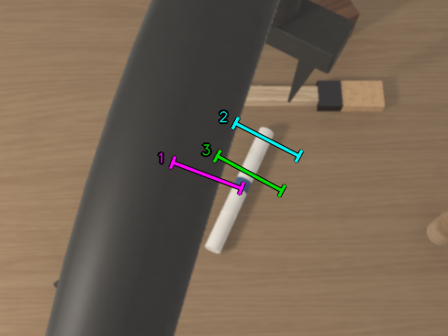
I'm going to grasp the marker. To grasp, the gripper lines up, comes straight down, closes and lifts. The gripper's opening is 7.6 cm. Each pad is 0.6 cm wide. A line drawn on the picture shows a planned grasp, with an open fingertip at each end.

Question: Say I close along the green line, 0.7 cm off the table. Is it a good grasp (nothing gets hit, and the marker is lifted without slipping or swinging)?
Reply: Yes
